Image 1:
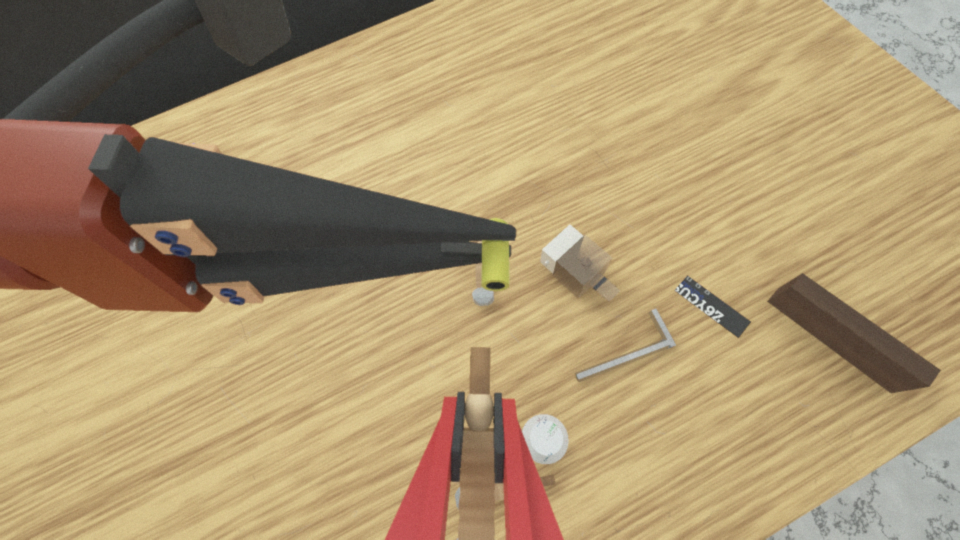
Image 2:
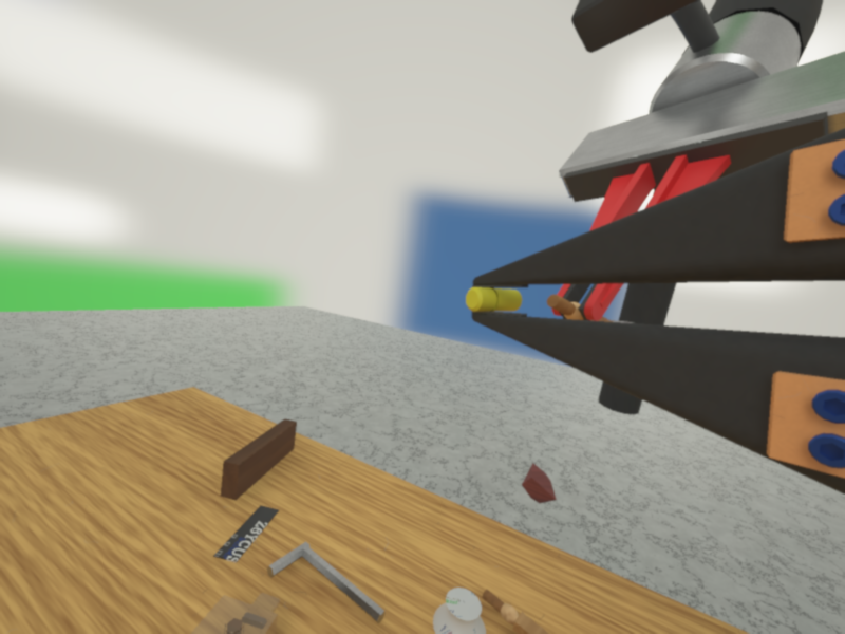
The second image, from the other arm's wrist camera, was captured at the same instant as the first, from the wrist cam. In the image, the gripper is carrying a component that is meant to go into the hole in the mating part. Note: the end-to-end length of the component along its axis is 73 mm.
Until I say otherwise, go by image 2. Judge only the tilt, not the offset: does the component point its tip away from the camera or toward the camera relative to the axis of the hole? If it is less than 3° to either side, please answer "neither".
neither
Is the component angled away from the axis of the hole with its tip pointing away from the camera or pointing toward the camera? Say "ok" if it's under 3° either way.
ok
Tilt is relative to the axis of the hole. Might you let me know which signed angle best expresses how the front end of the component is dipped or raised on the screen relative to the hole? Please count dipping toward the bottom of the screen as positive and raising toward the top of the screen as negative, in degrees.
-16°
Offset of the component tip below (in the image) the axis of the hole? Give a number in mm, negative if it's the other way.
-0.4
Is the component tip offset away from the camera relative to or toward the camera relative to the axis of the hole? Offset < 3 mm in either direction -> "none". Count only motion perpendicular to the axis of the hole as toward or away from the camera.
toward
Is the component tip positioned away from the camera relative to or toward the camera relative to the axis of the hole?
toward
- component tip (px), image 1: (480, 347)
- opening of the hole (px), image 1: (495, 285)
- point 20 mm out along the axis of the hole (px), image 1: (495, 340)
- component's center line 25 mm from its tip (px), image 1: (478, 425)
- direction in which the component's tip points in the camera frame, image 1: [0.03, -0.98, 0.17]
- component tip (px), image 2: (552, 300)
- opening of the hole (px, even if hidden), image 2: (513, 300)
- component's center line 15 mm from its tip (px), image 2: (569, 309)
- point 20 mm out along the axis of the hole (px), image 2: (540, 301)
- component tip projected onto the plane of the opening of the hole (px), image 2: (522, 299)
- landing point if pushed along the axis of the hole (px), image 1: (481, 284)
